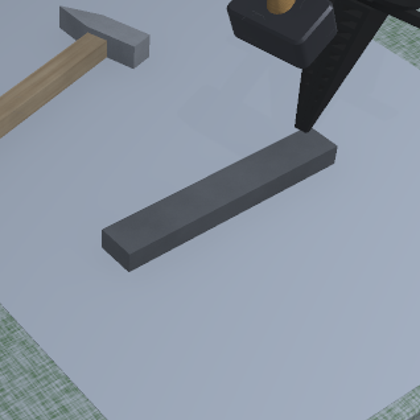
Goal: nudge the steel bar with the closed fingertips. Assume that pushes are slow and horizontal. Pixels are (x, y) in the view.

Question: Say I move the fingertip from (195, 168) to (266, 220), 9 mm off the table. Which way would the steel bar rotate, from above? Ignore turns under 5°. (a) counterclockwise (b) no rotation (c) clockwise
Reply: c
